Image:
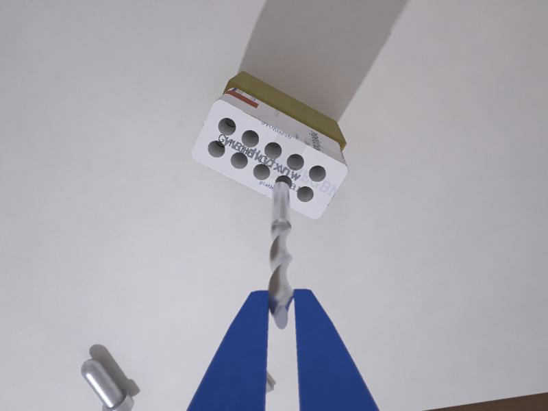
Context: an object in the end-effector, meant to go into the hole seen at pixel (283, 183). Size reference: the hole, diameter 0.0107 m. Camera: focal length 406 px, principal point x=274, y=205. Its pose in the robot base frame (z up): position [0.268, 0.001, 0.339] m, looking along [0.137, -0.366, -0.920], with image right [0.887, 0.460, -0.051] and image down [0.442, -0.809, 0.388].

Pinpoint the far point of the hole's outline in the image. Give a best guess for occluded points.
x=282, y=191
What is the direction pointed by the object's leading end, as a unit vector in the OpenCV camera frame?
[0.01, -0.40, 0.92]
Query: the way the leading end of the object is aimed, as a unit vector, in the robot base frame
[-0.04, -0.01, -1.00]
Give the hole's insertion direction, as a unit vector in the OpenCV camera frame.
[0.05, -0.39, 0.92]
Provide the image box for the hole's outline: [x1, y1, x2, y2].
[275, 175, 292, 191]
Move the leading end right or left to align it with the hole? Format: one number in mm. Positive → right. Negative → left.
+1.3
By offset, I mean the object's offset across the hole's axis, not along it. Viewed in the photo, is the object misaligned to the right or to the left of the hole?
Left
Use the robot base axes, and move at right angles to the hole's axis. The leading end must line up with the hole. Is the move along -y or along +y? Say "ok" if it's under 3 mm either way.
-y
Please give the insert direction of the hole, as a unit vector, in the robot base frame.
[0.00, 0.00, -1.00]
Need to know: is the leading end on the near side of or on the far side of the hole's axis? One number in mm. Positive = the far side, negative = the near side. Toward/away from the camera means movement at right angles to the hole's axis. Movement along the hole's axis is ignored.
-7.0
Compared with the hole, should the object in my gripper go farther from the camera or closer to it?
It should go farther from the camera.
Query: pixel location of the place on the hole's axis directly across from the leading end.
x=282, y=200
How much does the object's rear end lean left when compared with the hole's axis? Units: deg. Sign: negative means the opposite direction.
-2
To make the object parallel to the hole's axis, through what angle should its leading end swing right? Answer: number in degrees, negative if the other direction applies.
+2
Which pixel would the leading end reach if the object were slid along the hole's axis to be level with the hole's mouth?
x=282, y=172
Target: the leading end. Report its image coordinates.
x=280, y=189
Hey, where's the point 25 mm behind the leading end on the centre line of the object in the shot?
x=280, y=207
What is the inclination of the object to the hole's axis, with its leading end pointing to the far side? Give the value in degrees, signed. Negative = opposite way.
0
